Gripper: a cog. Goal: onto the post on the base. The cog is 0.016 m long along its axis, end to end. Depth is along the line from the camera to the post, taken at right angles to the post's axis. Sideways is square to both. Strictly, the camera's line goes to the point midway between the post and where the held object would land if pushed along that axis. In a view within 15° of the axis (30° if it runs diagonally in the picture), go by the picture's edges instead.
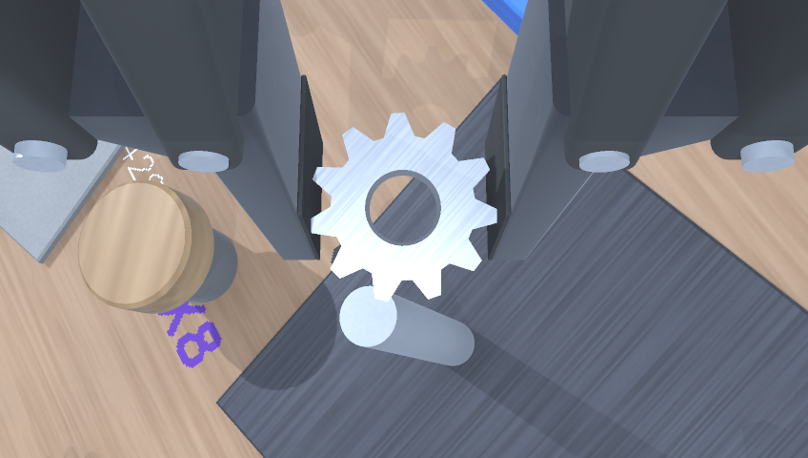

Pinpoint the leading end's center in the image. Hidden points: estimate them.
[403, 209]
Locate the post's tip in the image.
[368, 316]
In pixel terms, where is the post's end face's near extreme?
[393, 329]
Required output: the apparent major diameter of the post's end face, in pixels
61
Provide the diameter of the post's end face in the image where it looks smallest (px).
56
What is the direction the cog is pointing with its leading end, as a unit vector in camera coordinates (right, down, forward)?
[0.00, -0.01, 1.00]
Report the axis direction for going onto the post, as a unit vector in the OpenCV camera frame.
[0.30, 0.20, 0.93]
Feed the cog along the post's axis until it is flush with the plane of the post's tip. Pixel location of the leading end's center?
[418, 220]
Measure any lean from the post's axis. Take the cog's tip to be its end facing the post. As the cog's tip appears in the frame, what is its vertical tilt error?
Tip tilted up
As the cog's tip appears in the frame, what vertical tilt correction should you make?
Tip tilted down
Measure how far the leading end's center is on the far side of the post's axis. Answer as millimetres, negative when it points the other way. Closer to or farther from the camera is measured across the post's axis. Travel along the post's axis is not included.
-0.3
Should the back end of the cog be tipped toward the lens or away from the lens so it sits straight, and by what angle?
Away from the lens, 21°
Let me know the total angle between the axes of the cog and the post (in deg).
22
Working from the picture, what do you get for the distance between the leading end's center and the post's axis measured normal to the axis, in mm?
17.7
